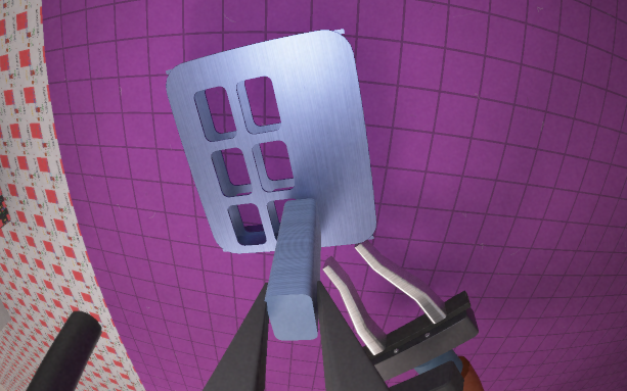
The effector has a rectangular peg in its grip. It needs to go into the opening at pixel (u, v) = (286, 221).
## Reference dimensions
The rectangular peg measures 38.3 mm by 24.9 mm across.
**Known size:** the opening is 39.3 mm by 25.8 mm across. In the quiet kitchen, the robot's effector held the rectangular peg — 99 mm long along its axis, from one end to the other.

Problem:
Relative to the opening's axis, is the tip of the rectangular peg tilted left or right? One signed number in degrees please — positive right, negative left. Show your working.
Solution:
Tip at (303, 220)
50 mm back along its center line: (298, 262)
If it were straight, that would be at (294, 260)
The difference has a component of 4.5 px right
At about 1.54 px/mm, that's 4.5 / 1.54 = 2.9 mm
Its back end leans asin(2.9 / 50) = 3° that way, so its tip points left
=> -3
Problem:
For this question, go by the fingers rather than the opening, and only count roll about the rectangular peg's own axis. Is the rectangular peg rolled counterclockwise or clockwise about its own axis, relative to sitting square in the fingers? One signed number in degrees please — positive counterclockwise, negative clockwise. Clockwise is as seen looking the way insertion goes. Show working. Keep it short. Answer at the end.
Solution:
Across its tip, its midline runs from (287, 222) to (319, 219)
Square in the fingers, that would run from (287, 220) to (319, 221)
So it's rolled about 8° counterclockwise
=> +8
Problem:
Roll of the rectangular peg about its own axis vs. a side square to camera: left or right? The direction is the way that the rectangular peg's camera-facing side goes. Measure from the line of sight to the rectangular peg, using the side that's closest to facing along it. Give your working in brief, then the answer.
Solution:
Across its tip, its midline runs from (287, 222) to (319, 219)
Square to the camera, that would run from (287, 219) to (319, 222)
So it's rolled about 13° left
=> left
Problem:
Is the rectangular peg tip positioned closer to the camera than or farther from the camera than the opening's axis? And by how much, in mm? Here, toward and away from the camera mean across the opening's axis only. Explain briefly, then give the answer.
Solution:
Tip at (303, 220), opening at (286, 221)
Gap along the axis ≈ 1.5 mm
Pushed straight in, it lands at (303, 219)
Its miss has a component of 5.6 px closer to the camera
Scale that way ≈ 1.08 px/mm
Offset = 5.6 / 1.08 = 5.2 mm
=> 5.2 mm closer
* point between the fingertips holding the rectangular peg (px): (293, 289)
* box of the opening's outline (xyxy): [265, 197, 307, 243]
